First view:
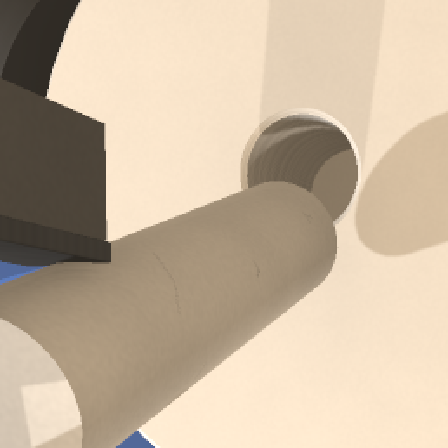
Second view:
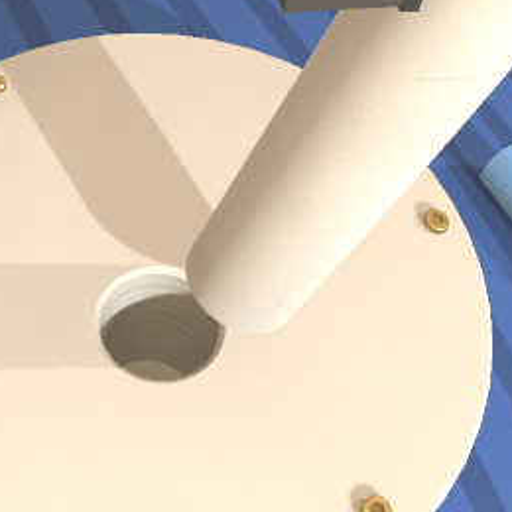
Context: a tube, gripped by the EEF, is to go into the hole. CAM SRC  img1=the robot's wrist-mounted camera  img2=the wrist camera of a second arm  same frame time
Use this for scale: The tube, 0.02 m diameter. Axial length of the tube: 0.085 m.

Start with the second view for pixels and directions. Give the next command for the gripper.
Tilt the tube's rear end 13.9° left and 6.0° to the near side, pivoting on its tip. Move the tube 12 mm left and 5 mm to the near side. Then guide it straight in.
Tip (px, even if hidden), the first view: (283, 239)
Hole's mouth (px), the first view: (300, 172)
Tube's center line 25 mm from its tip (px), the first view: (228, 270)
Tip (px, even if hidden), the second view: (239, 283)
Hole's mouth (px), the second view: (160, 322)
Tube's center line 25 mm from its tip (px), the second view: (308, 192)
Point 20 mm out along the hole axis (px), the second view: (169, 260)
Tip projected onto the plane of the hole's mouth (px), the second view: (230, 313)
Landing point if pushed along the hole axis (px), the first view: (302, 243)
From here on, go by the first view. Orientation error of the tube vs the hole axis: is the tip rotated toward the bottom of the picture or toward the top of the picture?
Up
